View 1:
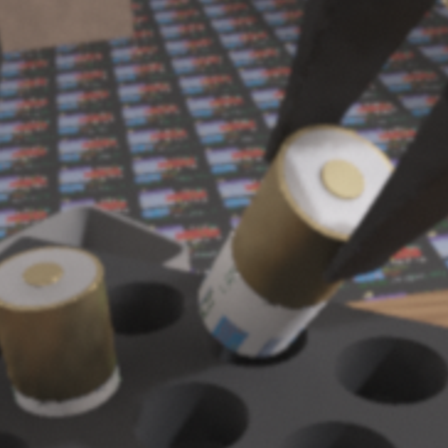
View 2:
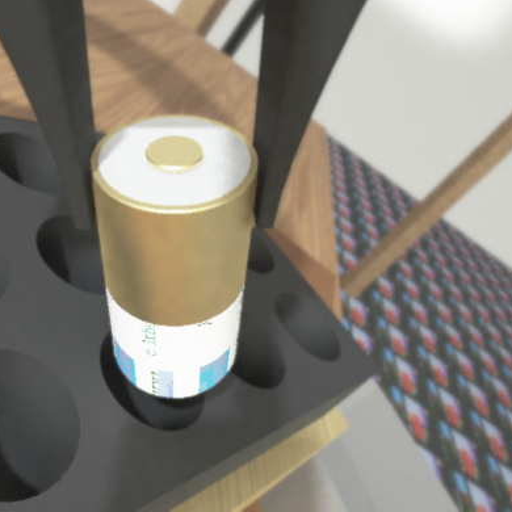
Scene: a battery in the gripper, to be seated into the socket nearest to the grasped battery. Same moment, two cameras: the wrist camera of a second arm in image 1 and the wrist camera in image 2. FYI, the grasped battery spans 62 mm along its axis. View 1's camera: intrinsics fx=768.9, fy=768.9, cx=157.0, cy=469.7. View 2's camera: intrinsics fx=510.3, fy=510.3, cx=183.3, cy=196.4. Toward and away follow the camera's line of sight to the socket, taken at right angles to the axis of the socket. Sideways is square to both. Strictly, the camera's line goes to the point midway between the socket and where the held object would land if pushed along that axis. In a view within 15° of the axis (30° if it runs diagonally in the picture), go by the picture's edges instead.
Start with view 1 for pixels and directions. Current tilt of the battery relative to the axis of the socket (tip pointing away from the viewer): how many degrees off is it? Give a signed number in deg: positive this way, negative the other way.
26
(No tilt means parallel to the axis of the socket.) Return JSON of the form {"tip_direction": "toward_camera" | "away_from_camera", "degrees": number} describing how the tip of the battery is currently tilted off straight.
{"tip_direction": "away_from_camera", "degrees": 26}
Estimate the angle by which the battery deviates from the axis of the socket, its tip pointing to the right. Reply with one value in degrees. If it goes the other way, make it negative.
-21
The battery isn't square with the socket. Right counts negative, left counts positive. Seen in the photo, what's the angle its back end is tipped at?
-21°
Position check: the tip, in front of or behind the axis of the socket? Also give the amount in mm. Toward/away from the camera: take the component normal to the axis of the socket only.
1.2 mm in front
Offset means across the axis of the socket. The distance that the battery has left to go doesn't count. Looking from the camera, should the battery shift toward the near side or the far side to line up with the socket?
Far side
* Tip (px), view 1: [248, 308]
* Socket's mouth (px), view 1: [255, 336]
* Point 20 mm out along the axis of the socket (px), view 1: [255, 281]
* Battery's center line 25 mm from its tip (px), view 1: [281, 264]
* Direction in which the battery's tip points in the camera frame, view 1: [-0.26, 0.31, 0.92]
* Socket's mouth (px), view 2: [154, 372]
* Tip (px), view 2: [175, 341]
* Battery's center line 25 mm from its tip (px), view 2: [175, 279]
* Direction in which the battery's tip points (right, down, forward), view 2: [-0.01, 0.77, 0.63]
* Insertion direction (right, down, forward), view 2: [-0.54, 0.72, 0.43]
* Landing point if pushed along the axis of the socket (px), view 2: [154, 365]
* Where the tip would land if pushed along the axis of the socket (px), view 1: [249, 338]
